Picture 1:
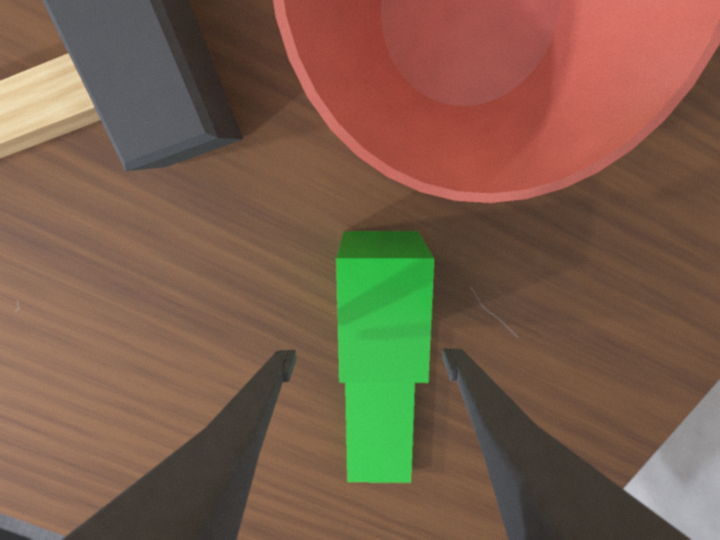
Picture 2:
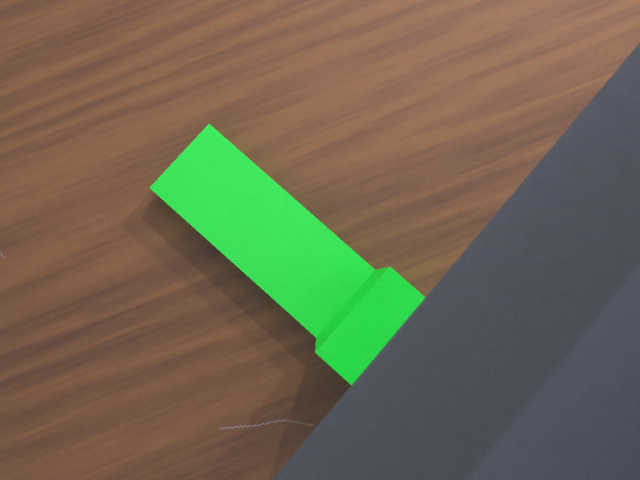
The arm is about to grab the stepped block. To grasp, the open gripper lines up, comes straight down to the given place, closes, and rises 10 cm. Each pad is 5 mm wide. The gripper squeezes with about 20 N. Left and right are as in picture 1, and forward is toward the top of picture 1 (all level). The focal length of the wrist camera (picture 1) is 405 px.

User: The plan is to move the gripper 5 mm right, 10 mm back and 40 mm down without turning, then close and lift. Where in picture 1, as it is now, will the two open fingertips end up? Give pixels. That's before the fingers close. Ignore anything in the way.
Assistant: (319, 333) and (436, 332)

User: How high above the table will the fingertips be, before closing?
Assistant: 25 mm

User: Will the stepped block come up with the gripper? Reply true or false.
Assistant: true

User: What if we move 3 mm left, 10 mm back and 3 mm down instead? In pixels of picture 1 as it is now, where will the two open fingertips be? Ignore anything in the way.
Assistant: (292, 372) and (433, 371)

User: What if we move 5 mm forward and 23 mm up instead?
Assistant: (285, 374) and (456, 373)
